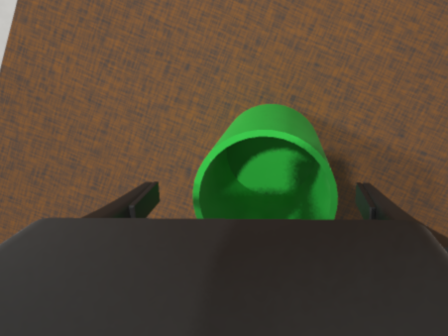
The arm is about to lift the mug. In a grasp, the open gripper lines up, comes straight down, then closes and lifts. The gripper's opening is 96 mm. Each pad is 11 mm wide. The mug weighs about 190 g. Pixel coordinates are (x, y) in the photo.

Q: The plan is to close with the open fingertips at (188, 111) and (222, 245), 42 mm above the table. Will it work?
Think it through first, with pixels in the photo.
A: Way in: clear.
The fingers overlap it by 35 mm from their tips.
They only catch its edge, so the first finger pushes it aside.
Answer: No
